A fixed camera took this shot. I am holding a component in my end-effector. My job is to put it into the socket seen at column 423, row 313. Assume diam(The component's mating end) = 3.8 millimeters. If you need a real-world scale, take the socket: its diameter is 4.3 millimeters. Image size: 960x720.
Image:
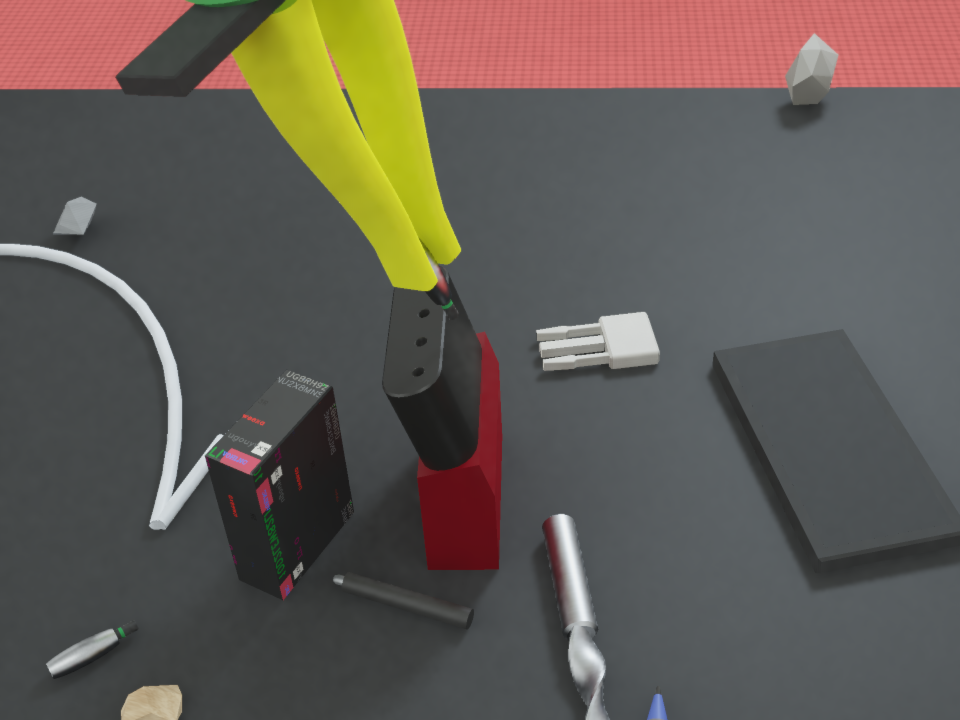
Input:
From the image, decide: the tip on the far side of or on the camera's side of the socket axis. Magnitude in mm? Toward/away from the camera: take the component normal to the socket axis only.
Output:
16.8 mm to the camera's side
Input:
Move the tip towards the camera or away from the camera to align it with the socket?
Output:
away
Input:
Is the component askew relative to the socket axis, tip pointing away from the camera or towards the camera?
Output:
towards
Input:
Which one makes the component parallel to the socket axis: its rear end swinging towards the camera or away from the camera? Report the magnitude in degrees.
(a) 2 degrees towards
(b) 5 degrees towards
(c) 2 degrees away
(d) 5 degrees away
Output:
b
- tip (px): (454, 316)
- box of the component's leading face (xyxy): [448, 312, 459, 320]
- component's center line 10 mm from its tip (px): (440, 293)
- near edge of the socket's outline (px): (425, 316)
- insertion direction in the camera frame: [0.32, 0.70, 0.64]
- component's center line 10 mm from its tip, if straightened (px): (443, 294)
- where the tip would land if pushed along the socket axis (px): (460, 329)
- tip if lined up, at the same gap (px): (417, 300)
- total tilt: 7 degrees
